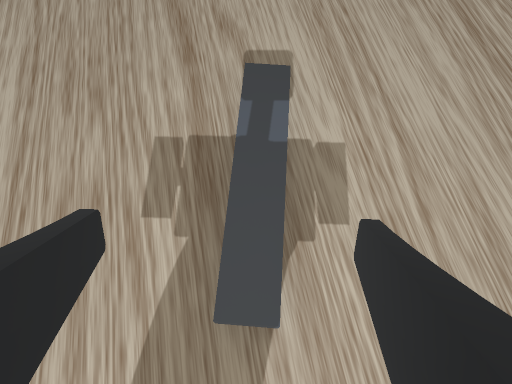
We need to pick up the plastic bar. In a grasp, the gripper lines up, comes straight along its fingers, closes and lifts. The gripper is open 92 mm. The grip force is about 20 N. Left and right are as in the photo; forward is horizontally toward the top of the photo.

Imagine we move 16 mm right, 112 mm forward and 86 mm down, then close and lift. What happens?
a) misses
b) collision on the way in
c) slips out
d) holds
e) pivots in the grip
d
